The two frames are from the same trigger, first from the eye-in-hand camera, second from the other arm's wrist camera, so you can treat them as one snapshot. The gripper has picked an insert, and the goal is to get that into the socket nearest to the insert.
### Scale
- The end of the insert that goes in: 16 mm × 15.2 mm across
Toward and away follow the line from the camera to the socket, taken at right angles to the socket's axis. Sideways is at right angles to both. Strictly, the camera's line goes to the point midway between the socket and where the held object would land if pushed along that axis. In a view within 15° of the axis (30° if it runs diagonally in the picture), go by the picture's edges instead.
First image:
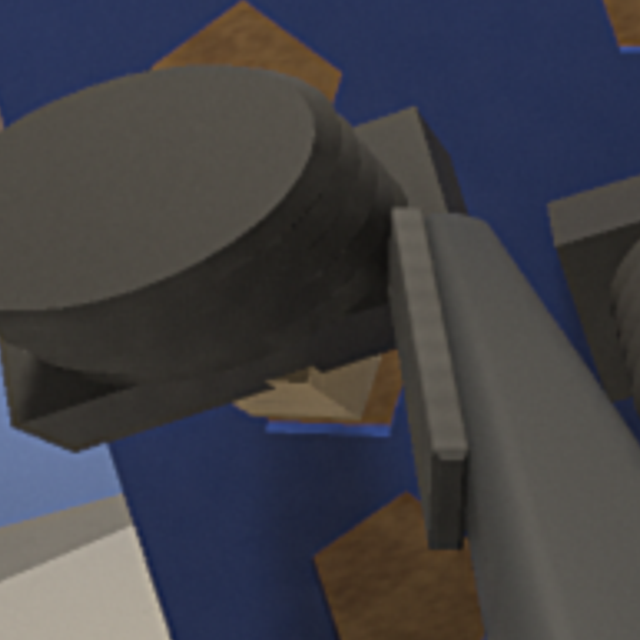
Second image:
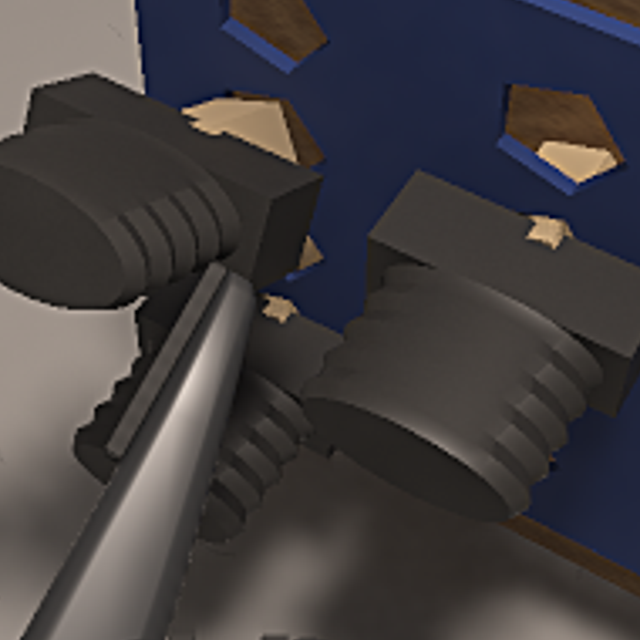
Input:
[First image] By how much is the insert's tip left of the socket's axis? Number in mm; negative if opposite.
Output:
1
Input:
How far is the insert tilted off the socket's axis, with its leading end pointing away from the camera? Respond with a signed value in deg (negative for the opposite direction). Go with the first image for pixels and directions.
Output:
26
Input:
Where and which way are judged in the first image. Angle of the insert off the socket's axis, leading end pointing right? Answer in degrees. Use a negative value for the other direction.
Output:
17
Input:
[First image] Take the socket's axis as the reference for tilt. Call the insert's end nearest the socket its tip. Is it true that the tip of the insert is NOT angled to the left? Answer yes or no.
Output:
yes
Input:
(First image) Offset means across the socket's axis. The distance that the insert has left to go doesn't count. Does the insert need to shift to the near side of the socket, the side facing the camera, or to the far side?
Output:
far
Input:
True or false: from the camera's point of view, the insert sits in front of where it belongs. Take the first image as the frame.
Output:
True
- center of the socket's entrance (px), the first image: (325, 348)
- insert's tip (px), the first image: (313, 341)
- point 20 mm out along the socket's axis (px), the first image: (309, 429)
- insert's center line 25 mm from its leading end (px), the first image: (233, 280)
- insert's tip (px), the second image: (252, 145)
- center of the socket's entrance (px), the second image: (270, 136)
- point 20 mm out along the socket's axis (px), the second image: (195, 225)
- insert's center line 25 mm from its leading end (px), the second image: (158, 181)
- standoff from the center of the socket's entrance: 5 mm
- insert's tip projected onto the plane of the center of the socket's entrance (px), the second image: (270, 124)
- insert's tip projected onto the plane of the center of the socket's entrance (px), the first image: (317, 323)
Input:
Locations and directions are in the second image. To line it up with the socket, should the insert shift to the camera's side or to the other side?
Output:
the other side
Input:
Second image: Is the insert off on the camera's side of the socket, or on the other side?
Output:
the camera's side
